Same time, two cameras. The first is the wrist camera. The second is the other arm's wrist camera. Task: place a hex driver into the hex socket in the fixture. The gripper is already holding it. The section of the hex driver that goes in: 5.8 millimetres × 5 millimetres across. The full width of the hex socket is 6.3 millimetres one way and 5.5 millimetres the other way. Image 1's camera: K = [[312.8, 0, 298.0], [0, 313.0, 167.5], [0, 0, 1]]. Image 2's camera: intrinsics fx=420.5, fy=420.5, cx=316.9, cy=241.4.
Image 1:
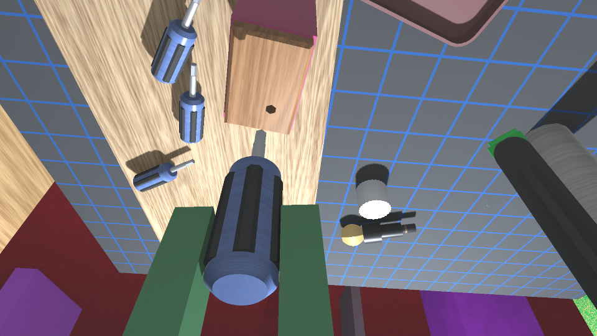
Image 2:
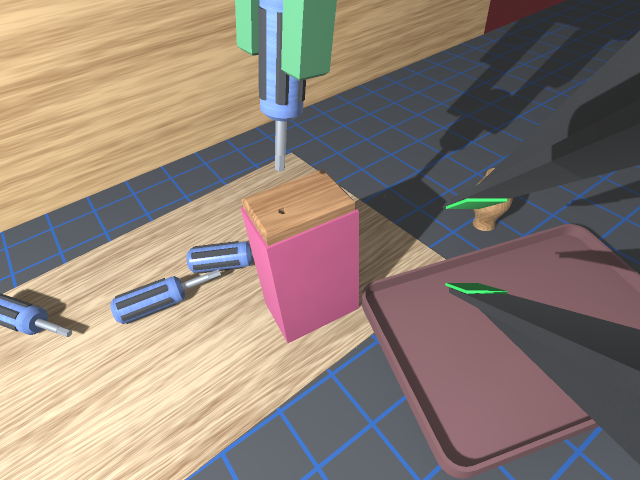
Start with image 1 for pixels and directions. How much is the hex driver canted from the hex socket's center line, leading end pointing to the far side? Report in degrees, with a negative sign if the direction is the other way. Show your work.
If it were straight, the hex driver would be seen about 40° from end-on
It's seen about 31° from end-on
Its tail end leans 40 - 31 = 9° to the near side, so its leading end points to the far side
Answer: 9
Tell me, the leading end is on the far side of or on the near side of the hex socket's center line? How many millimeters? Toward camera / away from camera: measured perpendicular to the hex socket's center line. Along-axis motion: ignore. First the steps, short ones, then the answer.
Image 1: leading end at [260, 133], hex socket at [270, 109]
Image 2: leading end at [279, 169], hex socket at [283, 210]
Let g be the gap along the axis, d the offset away from image 1's camera, and s the offset to the right in image 1
s ≈ -3.3 mm
In image 1 it looks 12.5 mm out along the axis: 0.59 g + 0.81 d + 0.01 s = 12.5
In image 2 it looks 22.7 mm out along the axis: 0.76 g - 0.23 d - 0.61 s = 22.7
Solving: g = 26.1 mm, d = -3.6 mm
Answer: Near side, 3.6 mm
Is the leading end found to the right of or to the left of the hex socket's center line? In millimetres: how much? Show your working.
Leading end at [260, 133], hex socket at [270, 109]
Gap along the axis ≈ 26.1 mm
Pushed straight in, it lands at [265, 103]
Its miss has a component of 6.0 px left
Scale that way ≈ 1.81 px/mm
Offset = 6.0 / 1.81 = 3.3 mm
Answer: Left, 3.3 mm
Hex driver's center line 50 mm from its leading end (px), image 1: [251, 203]
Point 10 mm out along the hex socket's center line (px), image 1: [269, 120]
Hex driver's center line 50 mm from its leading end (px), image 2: [282, 77]
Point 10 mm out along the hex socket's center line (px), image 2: [280, 197]
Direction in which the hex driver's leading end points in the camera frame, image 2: [-0.08, 0.75, 0.66]
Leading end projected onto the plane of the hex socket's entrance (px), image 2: [285, 205]
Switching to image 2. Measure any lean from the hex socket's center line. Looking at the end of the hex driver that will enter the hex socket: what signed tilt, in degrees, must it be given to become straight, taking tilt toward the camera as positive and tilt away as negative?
-3°
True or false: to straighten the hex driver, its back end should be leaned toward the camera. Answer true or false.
true
